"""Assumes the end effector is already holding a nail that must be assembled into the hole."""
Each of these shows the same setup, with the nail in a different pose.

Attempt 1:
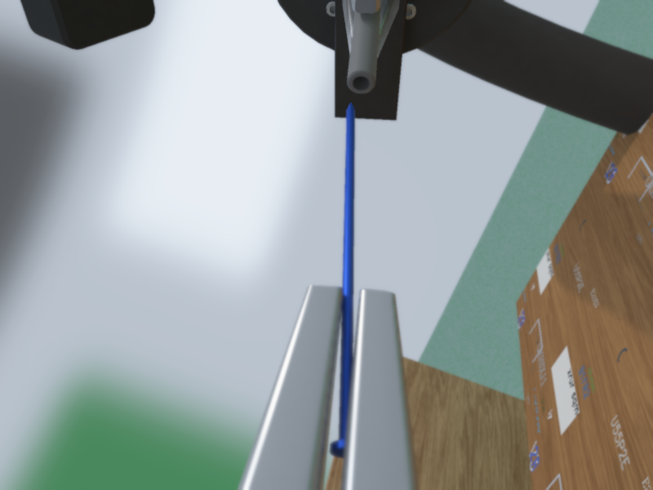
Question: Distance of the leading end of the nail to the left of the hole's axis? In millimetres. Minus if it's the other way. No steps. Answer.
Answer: 2
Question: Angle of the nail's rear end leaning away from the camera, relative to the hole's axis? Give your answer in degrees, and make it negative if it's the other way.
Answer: -4
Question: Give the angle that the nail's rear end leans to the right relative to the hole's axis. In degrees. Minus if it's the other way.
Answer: 3

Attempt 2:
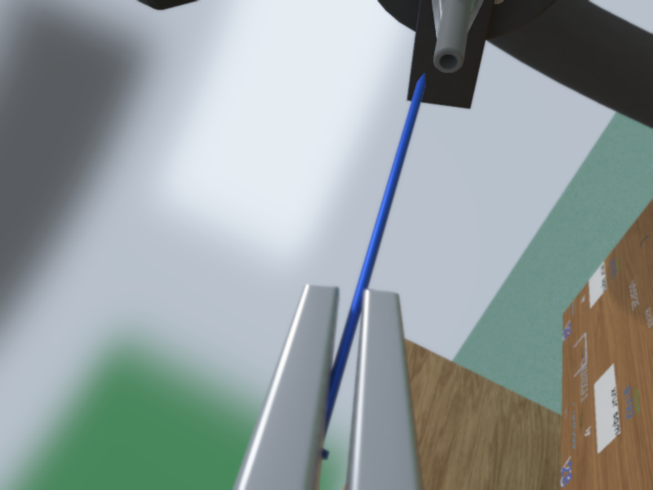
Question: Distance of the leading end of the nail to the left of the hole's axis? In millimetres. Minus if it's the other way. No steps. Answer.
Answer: 4
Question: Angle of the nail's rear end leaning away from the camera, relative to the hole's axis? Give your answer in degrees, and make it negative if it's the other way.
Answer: 6
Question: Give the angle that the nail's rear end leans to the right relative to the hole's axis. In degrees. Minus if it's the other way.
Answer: -4

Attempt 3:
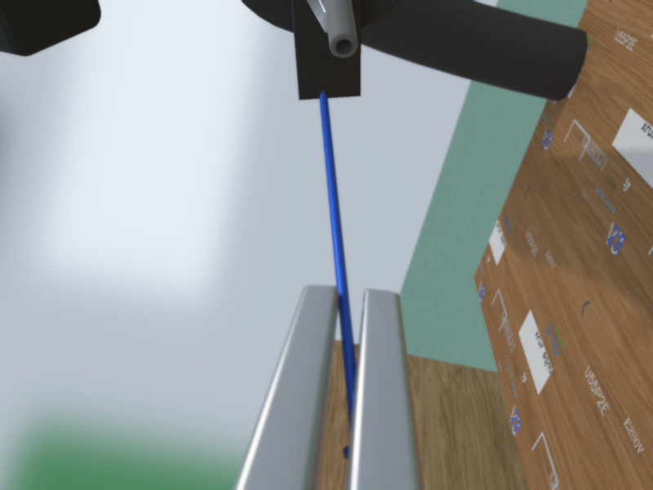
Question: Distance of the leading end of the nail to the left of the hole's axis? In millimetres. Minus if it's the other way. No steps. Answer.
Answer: 6
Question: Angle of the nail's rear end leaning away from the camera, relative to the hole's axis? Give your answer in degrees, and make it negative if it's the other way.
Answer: 0
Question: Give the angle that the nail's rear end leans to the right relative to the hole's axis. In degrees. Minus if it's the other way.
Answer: 0

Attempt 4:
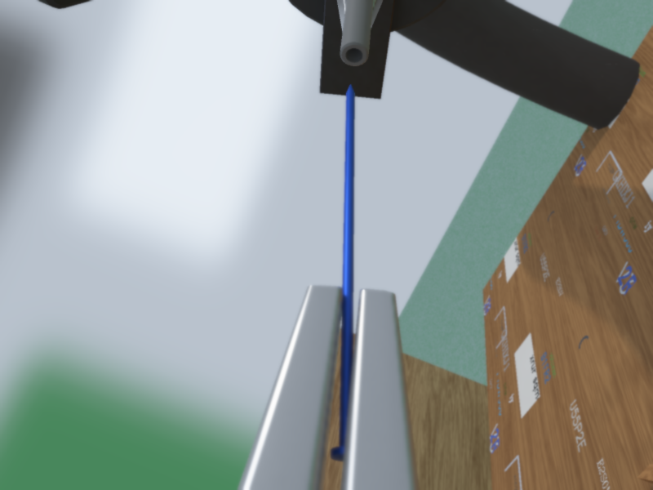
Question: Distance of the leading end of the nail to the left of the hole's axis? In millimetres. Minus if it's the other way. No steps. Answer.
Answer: 0
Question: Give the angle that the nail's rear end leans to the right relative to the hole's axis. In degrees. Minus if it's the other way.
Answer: 4
